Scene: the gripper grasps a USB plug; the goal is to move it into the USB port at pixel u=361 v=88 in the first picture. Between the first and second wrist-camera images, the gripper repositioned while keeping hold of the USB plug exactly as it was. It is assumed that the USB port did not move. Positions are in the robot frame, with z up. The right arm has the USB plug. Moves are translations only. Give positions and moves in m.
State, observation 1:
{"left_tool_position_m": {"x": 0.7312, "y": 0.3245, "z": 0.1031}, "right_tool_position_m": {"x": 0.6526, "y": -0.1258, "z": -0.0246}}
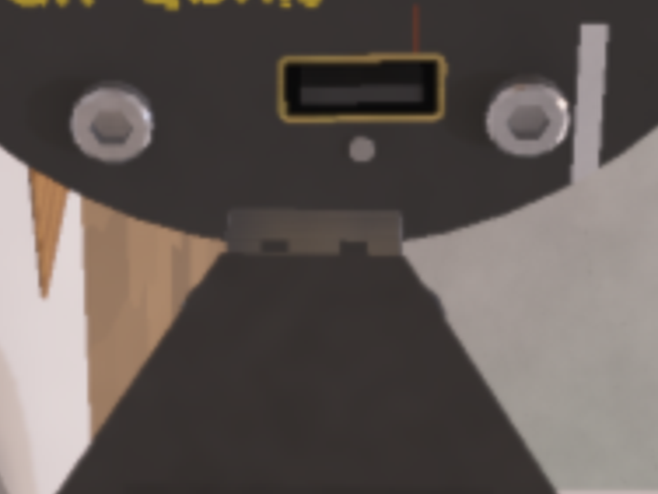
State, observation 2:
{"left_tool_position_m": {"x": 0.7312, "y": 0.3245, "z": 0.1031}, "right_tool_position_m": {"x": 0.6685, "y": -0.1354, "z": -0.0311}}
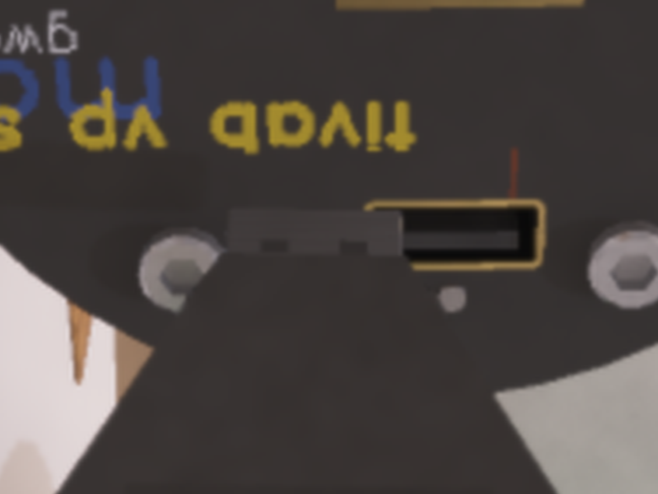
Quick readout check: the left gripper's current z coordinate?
0.1031 m
